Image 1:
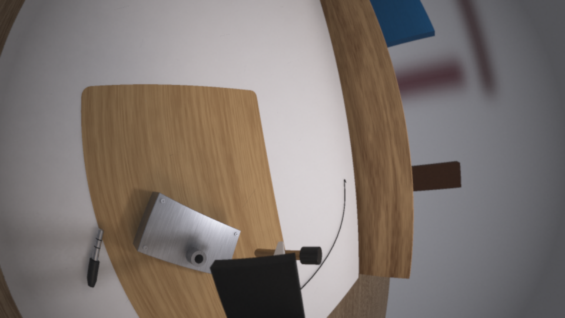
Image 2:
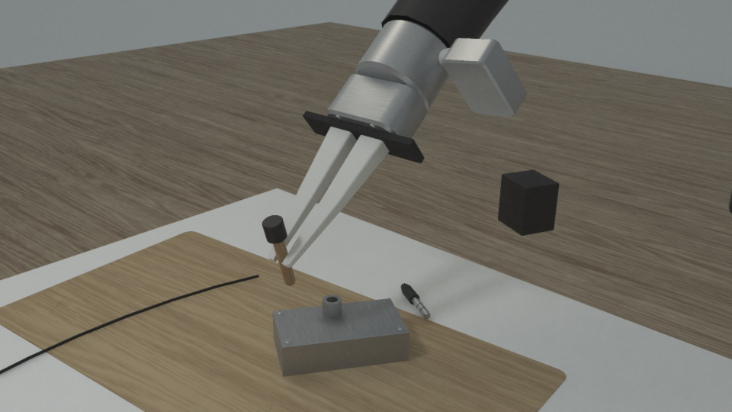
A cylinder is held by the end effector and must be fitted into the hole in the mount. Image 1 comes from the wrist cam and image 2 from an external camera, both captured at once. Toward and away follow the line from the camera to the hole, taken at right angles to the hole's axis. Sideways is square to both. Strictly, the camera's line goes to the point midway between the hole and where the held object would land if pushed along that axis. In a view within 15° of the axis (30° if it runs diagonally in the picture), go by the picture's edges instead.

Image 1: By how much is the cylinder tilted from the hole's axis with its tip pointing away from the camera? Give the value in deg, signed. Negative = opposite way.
-12

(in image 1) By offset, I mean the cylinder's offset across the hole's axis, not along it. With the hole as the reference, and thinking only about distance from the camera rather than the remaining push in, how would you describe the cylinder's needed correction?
Closer to the camera

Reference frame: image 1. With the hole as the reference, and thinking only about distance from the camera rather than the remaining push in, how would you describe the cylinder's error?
Further from the camera than the target

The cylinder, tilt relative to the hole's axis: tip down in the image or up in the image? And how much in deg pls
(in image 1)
12° down

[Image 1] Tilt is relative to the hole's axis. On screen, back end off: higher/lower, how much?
Higher, 12°
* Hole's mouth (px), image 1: [199, 259]
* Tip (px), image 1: [255, 252]
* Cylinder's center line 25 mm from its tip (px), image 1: [280, 254]
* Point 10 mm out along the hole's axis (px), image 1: [204, 262]
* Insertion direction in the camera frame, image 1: [-0.76, 0.11, 0.64]
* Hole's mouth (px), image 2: [332, 299]
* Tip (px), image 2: [291, 284]
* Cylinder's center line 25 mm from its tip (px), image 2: [283, 258]
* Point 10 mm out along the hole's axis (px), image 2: [332, 288]
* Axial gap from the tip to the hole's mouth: 29.3 mm
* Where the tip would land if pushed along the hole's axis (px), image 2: [291, 318]
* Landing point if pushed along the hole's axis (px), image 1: [235, 246]

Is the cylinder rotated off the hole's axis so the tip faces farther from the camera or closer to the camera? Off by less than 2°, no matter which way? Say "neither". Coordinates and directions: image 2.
Farther

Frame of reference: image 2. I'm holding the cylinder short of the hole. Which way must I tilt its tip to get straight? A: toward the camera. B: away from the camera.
A
